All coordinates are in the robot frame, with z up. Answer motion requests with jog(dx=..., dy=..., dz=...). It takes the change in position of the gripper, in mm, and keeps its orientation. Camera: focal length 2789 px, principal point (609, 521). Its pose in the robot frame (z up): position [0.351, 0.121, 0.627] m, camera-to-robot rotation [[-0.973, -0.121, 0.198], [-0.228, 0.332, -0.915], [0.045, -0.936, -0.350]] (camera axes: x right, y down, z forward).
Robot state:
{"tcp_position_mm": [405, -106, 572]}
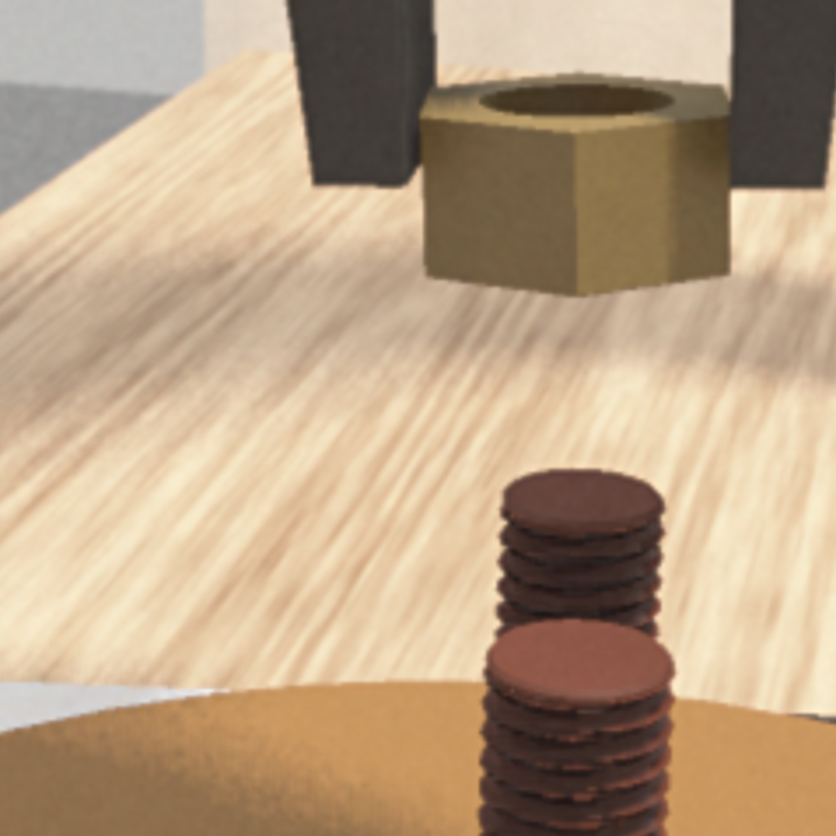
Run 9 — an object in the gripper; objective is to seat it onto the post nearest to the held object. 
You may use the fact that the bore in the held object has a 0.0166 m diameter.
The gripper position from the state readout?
[405, -106, 572]
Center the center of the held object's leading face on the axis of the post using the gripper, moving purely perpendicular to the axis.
jog(dx=2, dy=-13, dz=0)
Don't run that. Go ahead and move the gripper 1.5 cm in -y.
jog(dx=0, dy=-15, dz=0)
